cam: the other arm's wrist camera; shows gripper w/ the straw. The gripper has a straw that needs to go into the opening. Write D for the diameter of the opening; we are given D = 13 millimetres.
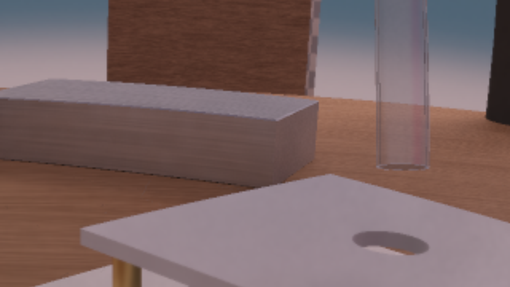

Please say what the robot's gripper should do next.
Tilt the straw's tail end 6 degrees to the right and 19 degrees toward the viewer, pivoting on its tip. Move the straw 2.4 mm away from the viewer. Then slide it straight in.
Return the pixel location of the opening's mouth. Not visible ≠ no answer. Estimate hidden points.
(390, 242)
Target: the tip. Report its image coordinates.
(402, 167)
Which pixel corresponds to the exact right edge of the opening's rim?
(429, 247)
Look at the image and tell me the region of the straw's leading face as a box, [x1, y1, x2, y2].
[376, 163, 429, 170]
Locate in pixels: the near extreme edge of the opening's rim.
(389, 254)
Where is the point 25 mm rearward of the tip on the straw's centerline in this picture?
(401, 17)
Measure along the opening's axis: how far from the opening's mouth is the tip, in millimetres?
13.4 mm
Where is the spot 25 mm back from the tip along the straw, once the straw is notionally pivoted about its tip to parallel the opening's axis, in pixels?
(418, 10)
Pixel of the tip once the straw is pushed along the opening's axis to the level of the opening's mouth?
(393, 247)
